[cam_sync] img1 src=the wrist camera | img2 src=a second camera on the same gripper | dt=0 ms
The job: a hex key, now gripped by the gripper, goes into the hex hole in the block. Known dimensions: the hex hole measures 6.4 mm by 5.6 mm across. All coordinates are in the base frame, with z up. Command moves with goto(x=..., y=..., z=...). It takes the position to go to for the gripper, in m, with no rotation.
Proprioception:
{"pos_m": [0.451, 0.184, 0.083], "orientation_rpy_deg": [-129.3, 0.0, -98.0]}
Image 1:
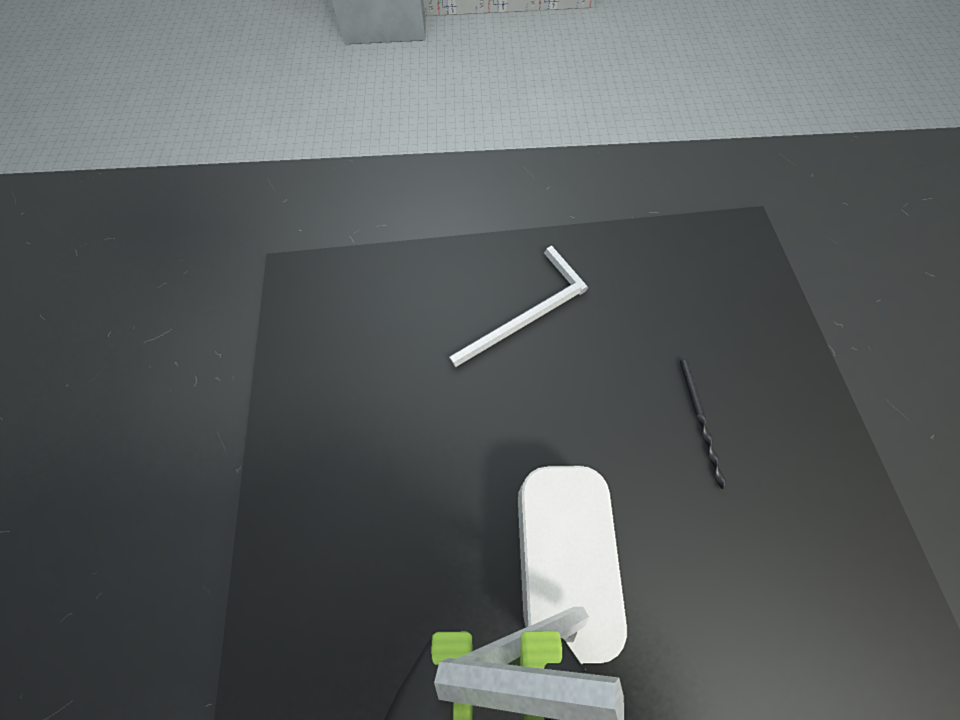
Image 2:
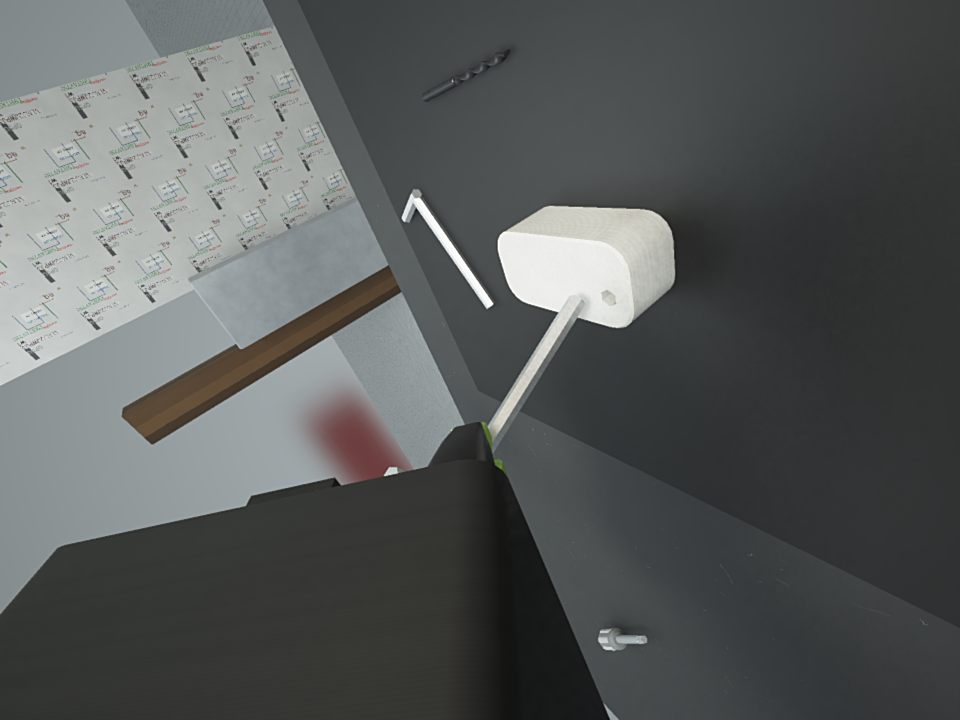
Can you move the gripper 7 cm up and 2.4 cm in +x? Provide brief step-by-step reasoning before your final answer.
Now at [0.451, 0.184, 0.083]
Move by [0.024, 0.000, 0.070]
x: 0.451 + 0.024 = 0.475
y: 0.184 + 0.000 = 0.184
z: 0.083 + 0.070 = 0.153
So: goto(x=0.475, y=0.184, z=0.153)
